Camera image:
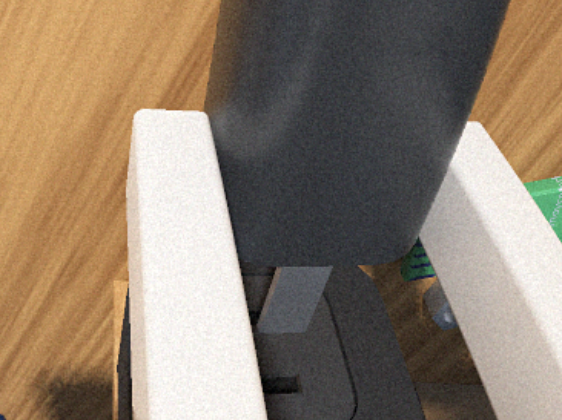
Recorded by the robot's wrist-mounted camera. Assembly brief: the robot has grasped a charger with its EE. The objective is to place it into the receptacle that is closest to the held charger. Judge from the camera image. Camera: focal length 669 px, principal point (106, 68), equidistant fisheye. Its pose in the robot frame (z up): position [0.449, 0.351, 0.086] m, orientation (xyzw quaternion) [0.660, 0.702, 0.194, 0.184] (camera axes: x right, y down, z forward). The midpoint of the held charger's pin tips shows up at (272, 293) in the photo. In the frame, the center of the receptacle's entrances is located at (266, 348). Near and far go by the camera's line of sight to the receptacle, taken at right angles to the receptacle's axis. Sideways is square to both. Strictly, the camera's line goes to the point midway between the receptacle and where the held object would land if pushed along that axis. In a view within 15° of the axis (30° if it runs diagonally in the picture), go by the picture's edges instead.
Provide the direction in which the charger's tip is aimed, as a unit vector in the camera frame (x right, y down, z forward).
[-0.06, 0.86, 0.51]

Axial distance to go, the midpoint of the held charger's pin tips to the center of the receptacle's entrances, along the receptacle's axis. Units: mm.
11.2 mm

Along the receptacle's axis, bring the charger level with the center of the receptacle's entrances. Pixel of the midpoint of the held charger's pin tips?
(254, 341)

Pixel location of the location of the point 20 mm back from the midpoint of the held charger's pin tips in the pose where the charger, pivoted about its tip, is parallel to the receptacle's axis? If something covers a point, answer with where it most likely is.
(308, 183)

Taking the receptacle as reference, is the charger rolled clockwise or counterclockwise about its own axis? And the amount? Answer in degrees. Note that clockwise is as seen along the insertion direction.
0 degrees

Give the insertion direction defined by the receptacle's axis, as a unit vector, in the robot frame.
[1.00, 0.00, 0.00]

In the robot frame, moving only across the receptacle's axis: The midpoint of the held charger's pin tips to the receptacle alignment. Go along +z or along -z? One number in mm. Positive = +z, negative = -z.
+1.4

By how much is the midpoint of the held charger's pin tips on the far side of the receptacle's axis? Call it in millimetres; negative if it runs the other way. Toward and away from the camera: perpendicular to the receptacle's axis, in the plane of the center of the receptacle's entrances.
+0.6

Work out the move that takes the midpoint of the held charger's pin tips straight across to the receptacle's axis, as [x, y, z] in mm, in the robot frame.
[0.0, 1.5, 1.4]
